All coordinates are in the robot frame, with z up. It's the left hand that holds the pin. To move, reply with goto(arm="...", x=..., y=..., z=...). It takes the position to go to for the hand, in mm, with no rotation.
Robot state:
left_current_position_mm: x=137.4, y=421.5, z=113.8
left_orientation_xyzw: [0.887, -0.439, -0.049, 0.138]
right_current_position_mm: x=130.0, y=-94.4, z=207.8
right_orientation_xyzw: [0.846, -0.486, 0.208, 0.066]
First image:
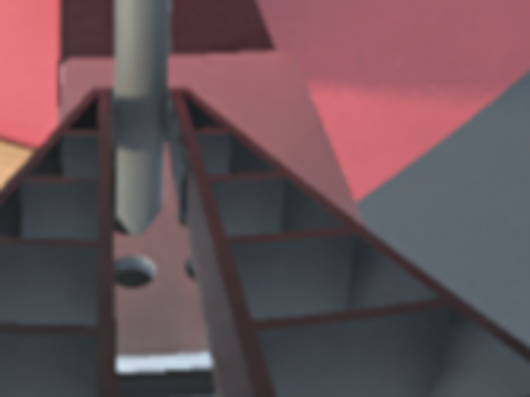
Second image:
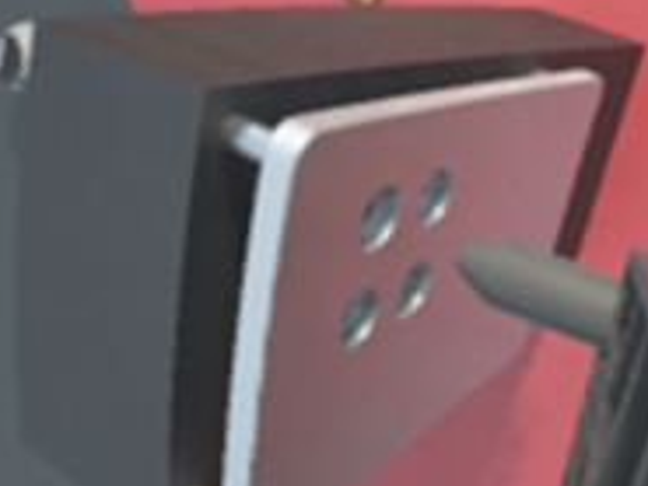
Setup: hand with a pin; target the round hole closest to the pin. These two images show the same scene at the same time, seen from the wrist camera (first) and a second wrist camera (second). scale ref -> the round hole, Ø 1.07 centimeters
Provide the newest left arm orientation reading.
[0.887, -0.439, -0.049, 0.138]
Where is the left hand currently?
x=137.4, y=421.5, z=113.8
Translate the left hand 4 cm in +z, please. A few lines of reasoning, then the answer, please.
Now at x=137.4, y=421.5, z=113.8
Move by x=0.0, y=0.0, z=40.0
x: 137.4 + 0.0 = 137.4
y: 421.5 + 0.0 = 421.5
z: 113.8 + 40.0 = 153.8
So: goto(arm="left", x=137.4, y=421.5, z=153.8)
